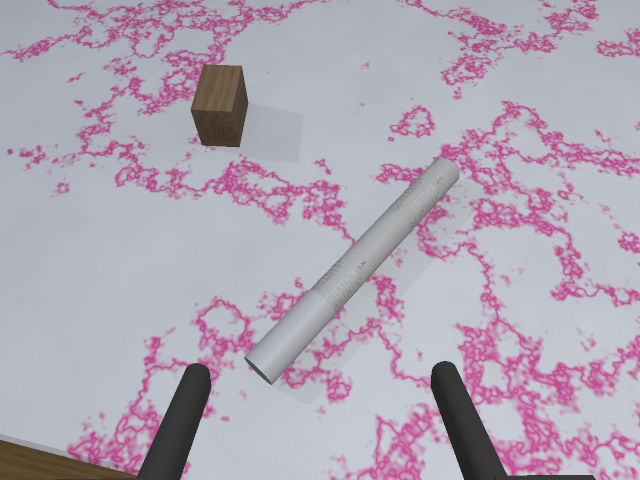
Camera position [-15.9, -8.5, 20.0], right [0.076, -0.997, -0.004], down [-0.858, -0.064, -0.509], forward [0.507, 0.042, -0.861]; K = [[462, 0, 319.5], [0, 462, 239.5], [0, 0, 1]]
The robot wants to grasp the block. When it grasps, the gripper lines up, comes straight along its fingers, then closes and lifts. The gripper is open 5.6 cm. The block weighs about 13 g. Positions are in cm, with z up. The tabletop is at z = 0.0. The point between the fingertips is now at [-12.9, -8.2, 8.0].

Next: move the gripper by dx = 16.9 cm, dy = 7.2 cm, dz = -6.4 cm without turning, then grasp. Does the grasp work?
Yes.

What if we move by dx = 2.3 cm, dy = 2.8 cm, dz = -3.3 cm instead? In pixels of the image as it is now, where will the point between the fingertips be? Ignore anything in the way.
[244, 327]

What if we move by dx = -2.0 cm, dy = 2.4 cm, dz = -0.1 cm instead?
[215, 452]

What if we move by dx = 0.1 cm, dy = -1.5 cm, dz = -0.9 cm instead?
[374, 384]

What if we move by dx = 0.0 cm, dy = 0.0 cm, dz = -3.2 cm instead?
[321, 401]

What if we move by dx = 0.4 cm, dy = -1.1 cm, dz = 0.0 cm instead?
[365, 362]

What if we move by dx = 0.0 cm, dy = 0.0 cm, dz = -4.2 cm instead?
[321, 409]

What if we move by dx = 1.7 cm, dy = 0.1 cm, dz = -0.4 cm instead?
[320, 316]
